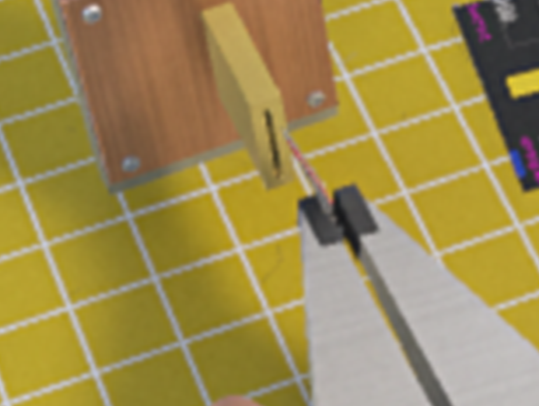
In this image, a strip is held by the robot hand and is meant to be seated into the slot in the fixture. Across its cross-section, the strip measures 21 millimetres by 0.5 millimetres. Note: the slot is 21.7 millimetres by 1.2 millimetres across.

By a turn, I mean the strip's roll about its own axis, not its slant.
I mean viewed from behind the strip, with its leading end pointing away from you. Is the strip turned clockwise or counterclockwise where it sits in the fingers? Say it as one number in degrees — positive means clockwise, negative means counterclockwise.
-25
